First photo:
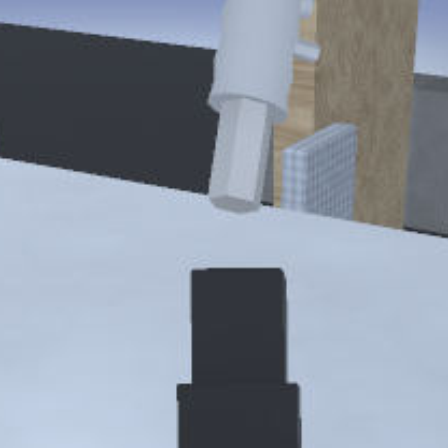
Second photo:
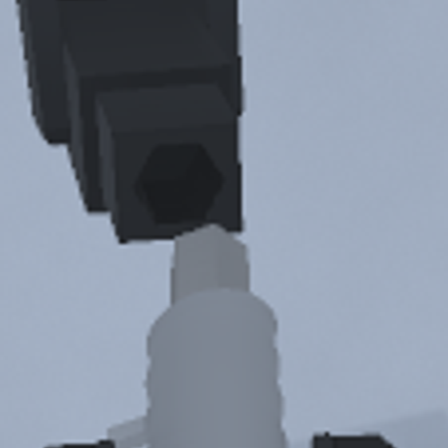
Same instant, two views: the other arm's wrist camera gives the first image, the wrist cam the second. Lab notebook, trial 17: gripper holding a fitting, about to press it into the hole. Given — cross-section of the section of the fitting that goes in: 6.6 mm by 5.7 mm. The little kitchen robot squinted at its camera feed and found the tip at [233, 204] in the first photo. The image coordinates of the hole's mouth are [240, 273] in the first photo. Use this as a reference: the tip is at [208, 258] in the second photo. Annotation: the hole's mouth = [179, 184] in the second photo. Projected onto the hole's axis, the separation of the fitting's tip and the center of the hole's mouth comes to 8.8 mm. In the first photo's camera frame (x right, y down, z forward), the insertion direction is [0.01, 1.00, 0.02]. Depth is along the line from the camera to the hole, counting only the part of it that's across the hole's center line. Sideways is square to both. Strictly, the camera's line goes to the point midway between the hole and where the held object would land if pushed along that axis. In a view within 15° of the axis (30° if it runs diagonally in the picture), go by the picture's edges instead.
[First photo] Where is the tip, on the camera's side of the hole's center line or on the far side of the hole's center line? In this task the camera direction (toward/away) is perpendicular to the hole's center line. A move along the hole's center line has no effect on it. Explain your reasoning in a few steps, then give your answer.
The first photo: tip at [233, 204], hole at [240, 273]
The second photo: tip at [208, 258], hole at [179, 184]
Let g be the gap along the axis, d the offset away from the first photo's camera, and s the offset to the right in the first photo
s ≈ -0.7 mm
In the first photo it looks 8.2 mm out along the axis: 0.99 g - 0.14 d = 8.2
In the second photo it looks 6.2 mm out along the axis: 0.32 g + 0.91 d - 0.27 s = 6.2
Solving: g = 8.8 mm, d = 3.5 mm
Answer: far side
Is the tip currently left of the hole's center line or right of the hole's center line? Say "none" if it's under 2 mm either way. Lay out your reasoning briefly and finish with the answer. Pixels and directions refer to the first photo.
Tip at [233, 204], hole at [240, 273]
Gap along the axis ≈ 8.8 mm
Pushed straight in, it lands at [234, 277]
Its miss has a component of 5.7 px left
Scale that way ≈ 8.39 px/mm
Offset = 5.7 / 8.39 = 0.7 mm
Answer: none
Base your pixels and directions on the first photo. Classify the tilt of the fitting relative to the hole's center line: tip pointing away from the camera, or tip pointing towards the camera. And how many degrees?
towards, 8 deg
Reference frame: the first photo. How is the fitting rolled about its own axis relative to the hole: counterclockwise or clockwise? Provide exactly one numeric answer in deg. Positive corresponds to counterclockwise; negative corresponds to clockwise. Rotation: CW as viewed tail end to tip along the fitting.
21
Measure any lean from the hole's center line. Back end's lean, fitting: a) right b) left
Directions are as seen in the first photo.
a
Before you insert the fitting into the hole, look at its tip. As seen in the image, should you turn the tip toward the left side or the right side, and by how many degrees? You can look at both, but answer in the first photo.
The right side, 9 degrees
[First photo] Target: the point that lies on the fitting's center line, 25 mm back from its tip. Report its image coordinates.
[262, 12]
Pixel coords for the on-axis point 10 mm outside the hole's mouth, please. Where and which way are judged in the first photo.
[239, 188]
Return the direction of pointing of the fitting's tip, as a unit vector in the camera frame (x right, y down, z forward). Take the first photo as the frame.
[-0.13, 0.98, -0.12]
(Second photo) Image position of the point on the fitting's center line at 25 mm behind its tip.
[214, 430]
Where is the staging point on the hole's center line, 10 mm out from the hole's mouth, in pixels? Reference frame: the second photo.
[196, 222]
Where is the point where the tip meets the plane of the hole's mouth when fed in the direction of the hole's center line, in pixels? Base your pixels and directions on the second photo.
[192, 223]
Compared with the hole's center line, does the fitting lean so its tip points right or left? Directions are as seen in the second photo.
right
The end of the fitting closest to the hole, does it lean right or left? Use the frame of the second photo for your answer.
It leans right.
